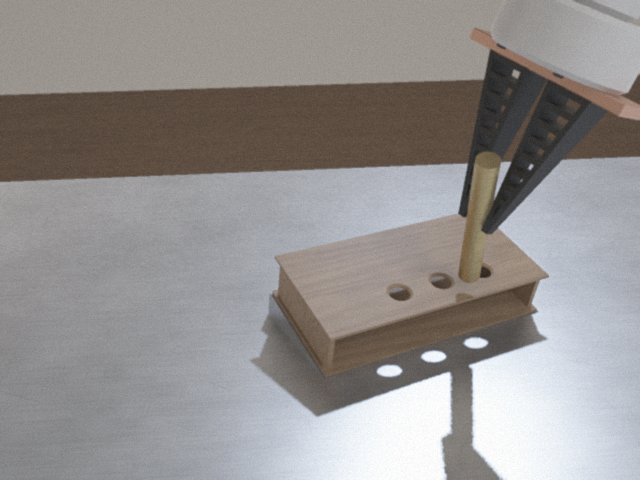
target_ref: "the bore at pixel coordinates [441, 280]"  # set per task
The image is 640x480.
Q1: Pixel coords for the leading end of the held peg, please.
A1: [468, 274]

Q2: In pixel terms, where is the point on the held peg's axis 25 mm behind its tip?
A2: [473, 245]

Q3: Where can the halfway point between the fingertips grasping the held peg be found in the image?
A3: [474, 223]

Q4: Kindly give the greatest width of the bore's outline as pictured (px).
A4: 22

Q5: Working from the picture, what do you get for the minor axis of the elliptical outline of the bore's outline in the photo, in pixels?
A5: 13

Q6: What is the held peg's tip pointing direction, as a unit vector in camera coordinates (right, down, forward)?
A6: [0.04, 0.66, 0.75]

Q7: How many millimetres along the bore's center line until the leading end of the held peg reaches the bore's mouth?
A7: 8 mm

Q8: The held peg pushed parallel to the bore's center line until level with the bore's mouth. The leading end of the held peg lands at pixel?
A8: [465, 285]

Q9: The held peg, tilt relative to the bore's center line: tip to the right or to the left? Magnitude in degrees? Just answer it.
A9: 4° right

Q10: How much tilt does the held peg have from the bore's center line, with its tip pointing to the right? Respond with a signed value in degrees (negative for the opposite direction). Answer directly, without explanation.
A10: 4

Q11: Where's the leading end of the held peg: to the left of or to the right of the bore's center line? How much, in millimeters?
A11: 14 mm right

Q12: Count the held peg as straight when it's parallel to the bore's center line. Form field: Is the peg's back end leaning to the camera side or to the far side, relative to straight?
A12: The back end leans 13° to the camera side.
